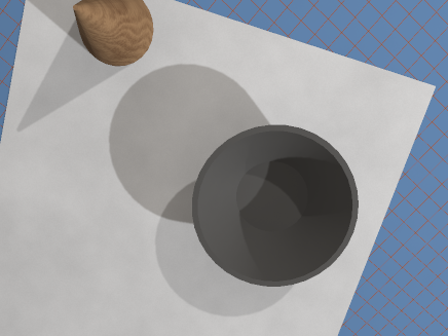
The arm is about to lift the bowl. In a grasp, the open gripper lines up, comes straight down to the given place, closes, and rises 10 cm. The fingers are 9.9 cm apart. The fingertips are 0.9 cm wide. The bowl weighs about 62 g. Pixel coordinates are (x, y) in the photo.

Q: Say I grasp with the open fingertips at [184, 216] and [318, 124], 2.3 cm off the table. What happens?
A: It's held firmly, and lifts cleanly.
